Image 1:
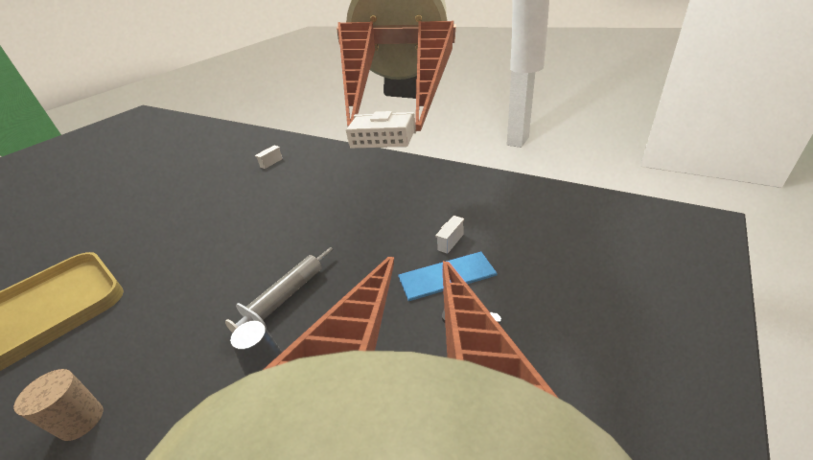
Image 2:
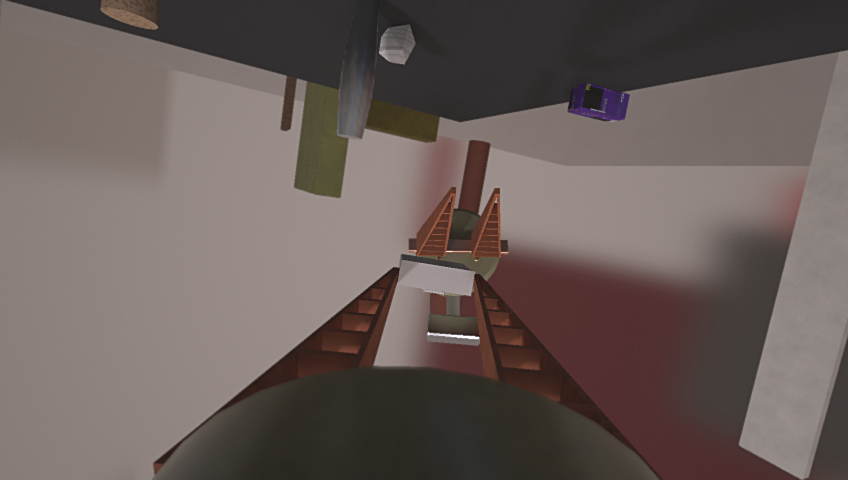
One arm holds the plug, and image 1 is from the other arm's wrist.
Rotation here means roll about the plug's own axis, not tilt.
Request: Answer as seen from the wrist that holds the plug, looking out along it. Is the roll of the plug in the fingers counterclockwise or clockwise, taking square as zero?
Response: clockwise
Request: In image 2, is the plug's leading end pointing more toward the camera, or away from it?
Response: away
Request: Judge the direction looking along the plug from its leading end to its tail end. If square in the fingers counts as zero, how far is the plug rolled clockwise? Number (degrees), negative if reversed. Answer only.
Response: -6
